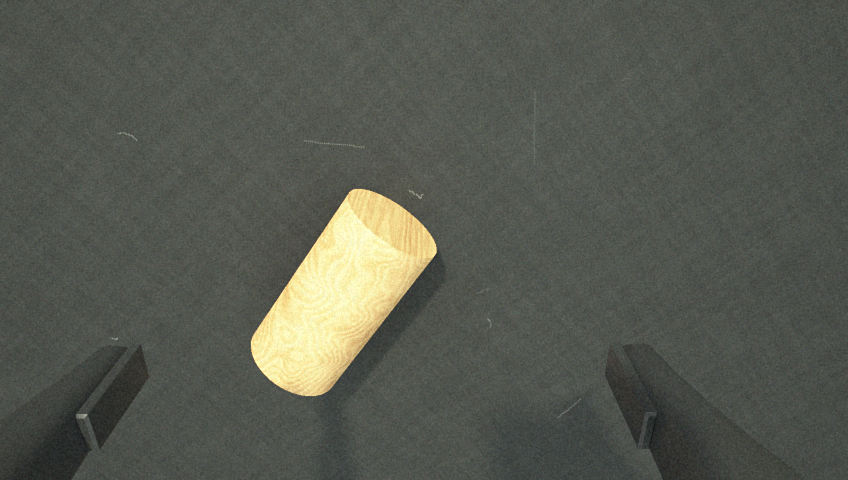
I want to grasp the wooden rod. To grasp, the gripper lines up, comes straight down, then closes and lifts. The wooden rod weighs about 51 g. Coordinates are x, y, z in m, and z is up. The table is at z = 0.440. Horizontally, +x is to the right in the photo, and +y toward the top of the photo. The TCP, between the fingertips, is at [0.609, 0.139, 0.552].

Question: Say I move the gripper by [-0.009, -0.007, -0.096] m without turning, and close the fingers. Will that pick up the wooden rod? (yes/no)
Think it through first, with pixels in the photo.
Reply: Open fingertips: [242, 212] and [501, 211]
Their height above the table: 0.016 m
Way in: clear.
The fingers overlap it by 0.023 m from their tips.
They meet a corner or a slope.
That's too steep for friction to hold.
Answer: no

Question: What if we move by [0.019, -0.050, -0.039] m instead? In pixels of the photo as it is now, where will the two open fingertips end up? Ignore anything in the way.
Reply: [298, 413] and [607, 412]

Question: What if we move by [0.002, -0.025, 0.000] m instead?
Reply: [179, 449] and [601, 448]
